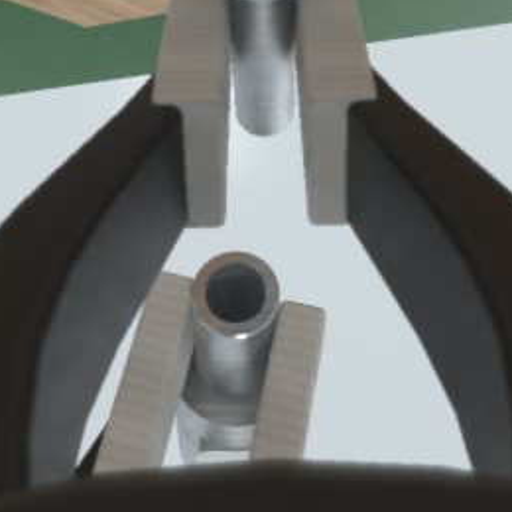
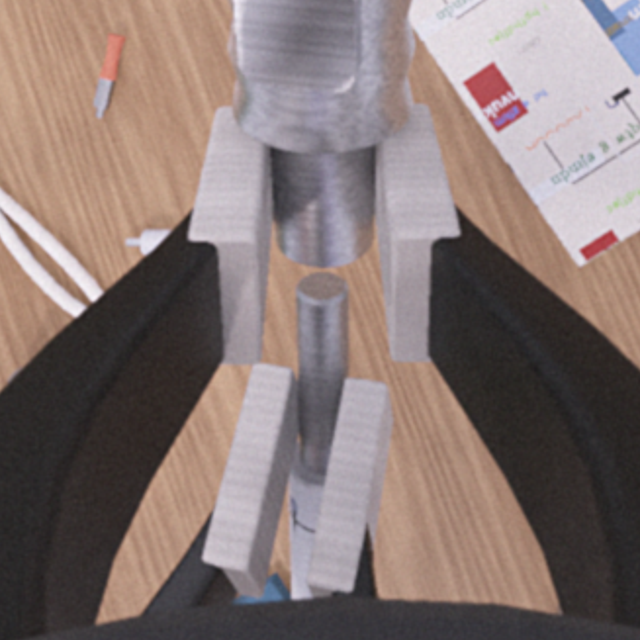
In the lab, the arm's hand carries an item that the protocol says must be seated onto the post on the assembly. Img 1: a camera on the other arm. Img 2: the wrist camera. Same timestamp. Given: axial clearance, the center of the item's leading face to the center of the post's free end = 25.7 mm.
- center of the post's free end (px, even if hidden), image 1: x=264, y=112
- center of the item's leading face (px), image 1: x=235, y=292
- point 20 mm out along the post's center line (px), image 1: x=265, y=166
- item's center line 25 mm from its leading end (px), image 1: x=236, y=353
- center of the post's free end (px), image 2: x=322, y=285
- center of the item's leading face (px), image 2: x=324, y=234
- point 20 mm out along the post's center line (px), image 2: x=320, y=193
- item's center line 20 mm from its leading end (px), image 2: x=322, y=128
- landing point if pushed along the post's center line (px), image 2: x=326, y=366
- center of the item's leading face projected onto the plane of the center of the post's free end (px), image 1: x=230, y=231
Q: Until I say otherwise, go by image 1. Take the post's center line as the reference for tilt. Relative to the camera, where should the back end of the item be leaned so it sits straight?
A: Away from the camera
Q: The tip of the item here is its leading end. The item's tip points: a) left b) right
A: b
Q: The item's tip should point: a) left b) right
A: a
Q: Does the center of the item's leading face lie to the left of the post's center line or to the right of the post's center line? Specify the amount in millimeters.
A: 6.7 mm left
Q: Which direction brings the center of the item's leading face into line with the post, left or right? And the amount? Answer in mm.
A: 6.7 mm right
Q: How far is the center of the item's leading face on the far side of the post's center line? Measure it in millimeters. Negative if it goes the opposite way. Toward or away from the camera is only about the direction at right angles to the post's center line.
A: -20.9
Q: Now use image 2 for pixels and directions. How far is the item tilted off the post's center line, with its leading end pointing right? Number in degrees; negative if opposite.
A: 0
